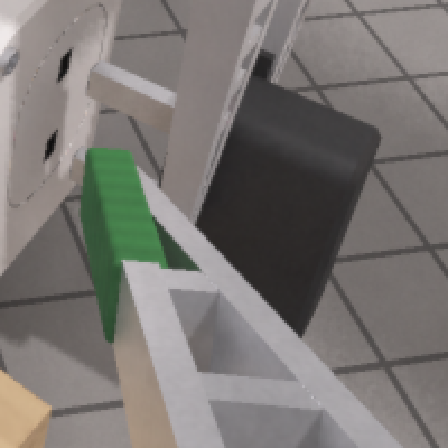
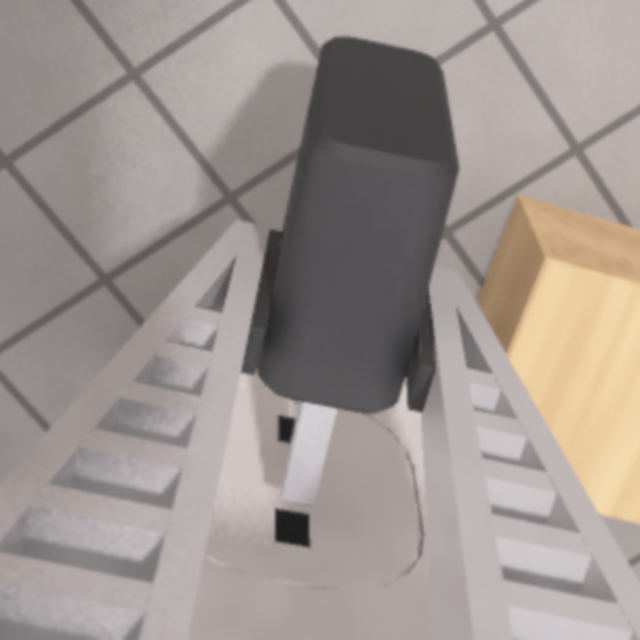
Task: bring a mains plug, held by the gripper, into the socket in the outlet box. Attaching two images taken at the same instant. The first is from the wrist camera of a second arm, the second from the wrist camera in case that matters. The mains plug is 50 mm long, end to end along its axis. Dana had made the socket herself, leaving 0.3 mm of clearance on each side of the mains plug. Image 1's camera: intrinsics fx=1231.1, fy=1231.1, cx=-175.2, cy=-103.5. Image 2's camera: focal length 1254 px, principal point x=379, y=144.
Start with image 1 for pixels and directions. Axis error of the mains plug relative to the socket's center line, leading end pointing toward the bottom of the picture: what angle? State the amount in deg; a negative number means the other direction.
2

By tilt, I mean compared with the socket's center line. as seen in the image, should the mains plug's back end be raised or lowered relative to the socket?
it should be lowered.

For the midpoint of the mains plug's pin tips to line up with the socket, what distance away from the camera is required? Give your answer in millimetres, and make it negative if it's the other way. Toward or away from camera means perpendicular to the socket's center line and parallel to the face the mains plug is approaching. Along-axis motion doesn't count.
0.1

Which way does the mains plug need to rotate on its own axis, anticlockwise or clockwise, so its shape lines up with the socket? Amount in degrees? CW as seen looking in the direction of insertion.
Anticlockwise, 3°

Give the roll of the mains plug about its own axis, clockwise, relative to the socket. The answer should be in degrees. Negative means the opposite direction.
3

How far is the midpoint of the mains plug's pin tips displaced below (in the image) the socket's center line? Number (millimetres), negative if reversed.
0.1
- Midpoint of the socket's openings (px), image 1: x=57, y=106
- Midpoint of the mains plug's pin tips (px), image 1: x=82, y=120
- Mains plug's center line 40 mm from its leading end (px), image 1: x=284, y=216
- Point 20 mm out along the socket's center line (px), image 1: x=150, y=154
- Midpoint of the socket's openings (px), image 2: x=292, y=476
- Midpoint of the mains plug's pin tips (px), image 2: x=303, y=440
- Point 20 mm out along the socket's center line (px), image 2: x=327, y=346
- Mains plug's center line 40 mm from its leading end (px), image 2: x=367, y=165
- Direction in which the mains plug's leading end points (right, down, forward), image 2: [-0.22, 0.92, 0.33]
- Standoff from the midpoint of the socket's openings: 5.6 mm
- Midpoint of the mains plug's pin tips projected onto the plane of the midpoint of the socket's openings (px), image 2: x=293, y=476
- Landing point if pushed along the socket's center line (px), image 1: x=57, y=107

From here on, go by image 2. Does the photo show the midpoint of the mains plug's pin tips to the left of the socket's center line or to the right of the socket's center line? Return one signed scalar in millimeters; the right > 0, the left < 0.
0.1

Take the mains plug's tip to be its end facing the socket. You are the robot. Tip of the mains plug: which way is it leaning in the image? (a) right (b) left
a

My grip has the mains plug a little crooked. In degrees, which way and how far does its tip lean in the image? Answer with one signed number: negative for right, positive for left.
-2°
